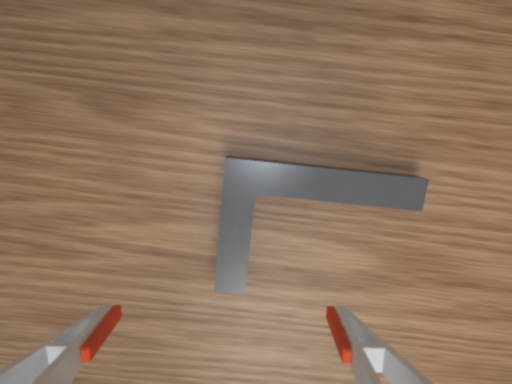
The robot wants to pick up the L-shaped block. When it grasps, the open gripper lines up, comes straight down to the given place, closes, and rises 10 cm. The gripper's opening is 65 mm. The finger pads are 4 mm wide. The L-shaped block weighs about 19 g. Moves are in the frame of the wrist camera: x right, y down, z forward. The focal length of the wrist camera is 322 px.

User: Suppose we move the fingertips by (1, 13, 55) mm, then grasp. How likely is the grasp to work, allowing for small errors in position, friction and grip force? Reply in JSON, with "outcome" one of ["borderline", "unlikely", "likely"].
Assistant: {"outcome": "unlikely"}

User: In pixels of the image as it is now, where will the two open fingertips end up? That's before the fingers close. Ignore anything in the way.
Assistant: (171, 295) and (303, 295)

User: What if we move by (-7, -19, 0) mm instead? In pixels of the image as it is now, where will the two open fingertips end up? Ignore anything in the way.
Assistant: (100, 251) and (303, 252)

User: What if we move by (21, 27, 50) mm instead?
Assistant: (210, 327) and (347, 328)

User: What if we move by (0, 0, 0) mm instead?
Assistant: (122, 310) and (325, 311)

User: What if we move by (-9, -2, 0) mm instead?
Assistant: (95, 303) and (299, 305)

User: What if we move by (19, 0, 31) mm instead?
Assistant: (199, 284) and (356, 285)

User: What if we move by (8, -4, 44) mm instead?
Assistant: (180, 267) and (322, 267)

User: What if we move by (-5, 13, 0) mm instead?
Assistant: (107, 351) and (310, 352)

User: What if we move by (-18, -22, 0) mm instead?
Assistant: (67, 242) and (270, 243)
